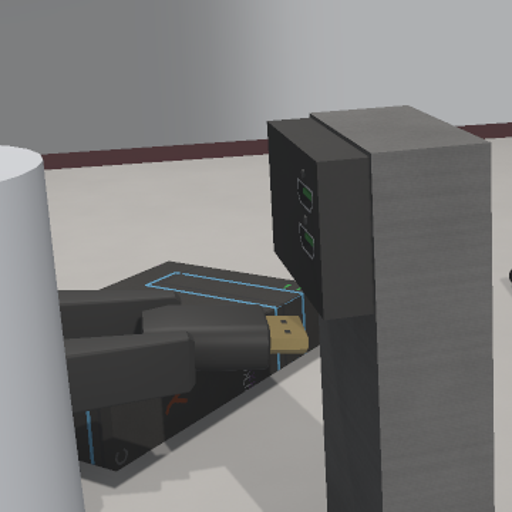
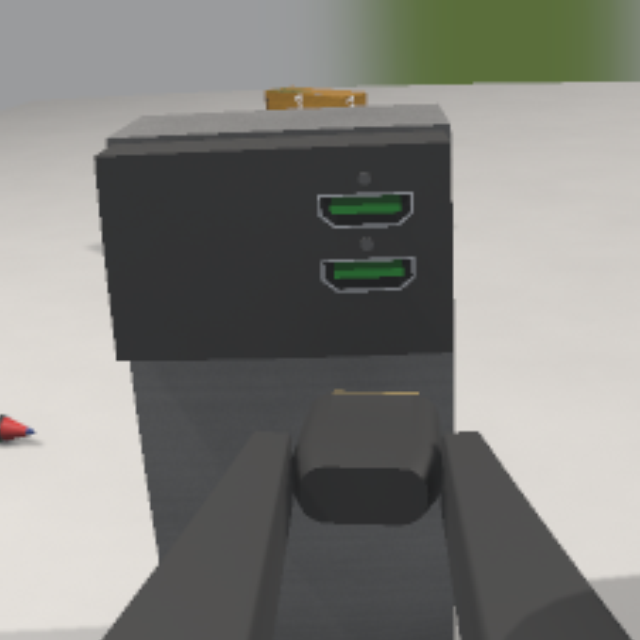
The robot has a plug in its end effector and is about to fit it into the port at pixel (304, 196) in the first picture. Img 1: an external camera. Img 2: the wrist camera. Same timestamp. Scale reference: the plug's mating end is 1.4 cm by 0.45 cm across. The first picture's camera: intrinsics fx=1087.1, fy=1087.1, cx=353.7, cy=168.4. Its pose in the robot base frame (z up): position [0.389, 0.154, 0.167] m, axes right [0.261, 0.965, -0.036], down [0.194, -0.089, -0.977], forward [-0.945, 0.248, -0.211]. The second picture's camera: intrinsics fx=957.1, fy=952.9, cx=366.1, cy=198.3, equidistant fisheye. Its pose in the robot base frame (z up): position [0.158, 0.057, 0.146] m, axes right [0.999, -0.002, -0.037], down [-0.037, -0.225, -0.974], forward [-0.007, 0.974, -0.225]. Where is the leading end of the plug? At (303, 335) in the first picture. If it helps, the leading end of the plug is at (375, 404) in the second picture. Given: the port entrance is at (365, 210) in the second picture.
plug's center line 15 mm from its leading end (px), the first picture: (238, 336)
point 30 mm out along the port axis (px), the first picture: (170, 209)
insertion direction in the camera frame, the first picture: [0.96, -0.09, 0.25]
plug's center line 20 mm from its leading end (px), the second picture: (369, 449)
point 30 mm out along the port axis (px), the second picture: (366, 265)
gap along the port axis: 2 mm
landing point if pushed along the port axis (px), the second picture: (375, 399)
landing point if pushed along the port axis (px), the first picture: (311, 334)

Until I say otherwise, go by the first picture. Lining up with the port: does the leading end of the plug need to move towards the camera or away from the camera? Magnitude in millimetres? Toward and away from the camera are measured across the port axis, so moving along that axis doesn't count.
9 mm towards

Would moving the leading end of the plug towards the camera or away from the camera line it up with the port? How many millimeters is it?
9 mm towards

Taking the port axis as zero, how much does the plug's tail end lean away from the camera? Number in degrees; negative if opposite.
1.2

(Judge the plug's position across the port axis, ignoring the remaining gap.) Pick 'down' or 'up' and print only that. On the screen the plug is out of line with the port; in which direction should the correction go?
up

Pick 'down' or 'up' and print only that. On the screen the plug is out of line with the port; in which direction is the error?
down

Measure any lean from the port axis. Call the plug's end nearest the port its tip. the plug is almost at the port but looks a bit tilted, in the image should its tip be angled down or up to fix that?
its tip should be angled up.

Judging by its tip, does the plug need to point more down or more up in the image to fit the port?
up
